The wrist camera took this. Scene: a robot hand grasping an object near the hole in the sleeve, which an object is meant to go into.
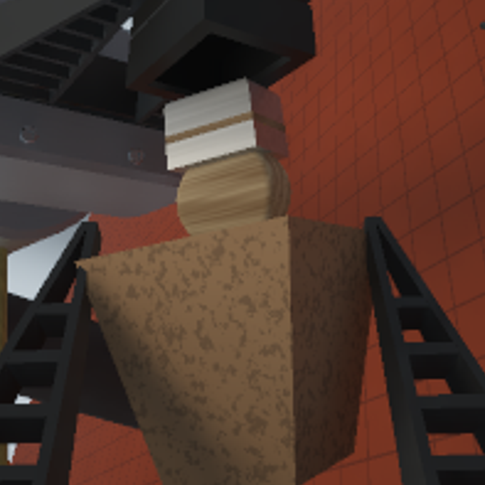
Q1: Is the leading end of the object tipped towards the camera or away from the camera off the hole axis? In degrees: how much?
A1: 6 deg towards
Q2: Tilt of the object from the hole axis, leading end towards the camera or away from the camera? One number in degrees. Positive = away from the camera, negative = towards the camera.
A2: -6
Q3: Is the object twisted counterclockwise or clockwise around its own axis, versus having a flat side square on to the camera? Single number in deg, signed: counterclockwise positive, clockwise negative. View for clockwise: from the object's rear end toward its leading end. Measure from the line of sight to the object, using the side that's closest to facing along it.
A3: 30
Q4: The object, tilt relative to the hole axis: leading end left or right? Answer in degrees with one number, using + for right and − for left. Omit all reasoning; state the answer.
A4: -6
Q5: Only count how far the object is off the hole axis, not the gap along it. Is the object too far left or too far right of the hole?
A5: right
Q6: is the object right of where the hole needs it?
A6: yes
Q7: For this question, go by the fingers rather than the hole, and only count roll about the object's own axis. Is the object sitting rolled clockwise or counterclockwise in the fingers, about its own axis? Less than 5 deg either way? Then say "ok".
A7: counterclockwise
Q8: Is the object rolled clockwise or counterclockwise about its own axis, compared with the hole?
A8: clockwise
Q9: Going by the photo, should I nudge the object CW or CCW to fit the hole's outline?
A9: Nudge it 25° CCW.
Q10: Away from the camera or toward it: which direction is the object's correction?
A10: Toward the camera.
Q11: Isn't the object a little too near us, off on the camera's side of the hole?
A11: No
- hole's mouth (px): (217, 72)
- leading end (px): (222, 98)
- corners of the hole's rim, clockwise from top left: (153, 85), (212, 36), (285, 59), (221, 102)
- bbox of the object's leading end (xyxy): [166, 77, 276, 116]
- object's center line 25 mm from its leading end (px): (235, 218)
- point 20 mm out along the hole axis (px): (217, 167)
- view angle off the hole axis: 62 deg
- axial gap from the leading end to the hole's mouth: 2.0 mm
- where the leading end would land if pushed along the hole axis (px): (222, 90)
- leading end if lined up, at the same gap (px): (217, 81)
